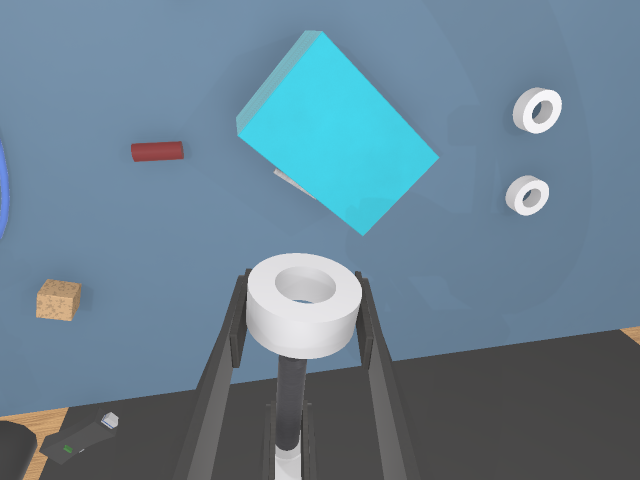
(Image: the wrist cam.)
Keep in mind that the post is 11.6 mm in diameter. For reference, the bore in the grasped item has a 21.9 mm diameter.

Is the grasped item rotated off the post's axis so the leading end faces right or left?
left

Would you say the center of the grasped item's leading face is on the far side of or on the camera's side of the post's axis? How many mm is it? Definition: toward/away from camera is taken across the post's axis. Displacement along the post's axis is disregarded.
0.0 mm

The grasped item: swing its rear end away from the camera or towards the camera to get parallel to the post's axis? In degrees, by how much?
0°
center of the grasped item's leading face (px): [300, 318]
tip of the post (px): [293, 354]
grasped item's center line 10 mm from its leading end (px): [303, 297]
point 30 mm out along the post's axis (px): [297, 294]
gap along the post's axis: 19.0 mm
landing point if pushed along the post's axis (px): [297, 355]
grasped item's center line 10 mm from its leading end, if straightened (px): [302, 297]
